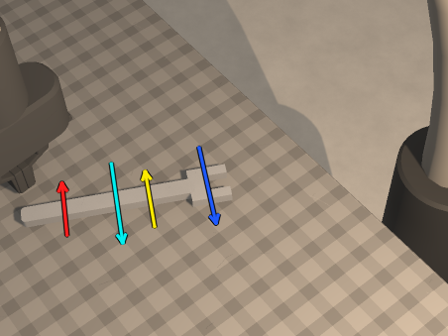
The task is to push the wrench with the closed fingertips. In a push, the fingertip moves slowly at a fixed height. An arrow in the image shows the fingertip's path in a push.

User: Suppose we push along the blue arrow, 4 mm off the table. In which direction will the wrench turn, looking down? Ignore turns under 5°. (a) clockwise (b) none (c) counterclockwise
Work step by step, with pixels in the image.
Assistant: The push goes from (199, 147) to (216, 223).
In the image, it goes mostly down.
The center of mass is at (135, 198).
The push's line passes right of the center of mass.
Pushing down, right of the center of mass, turns it clockwise.
Answer: a
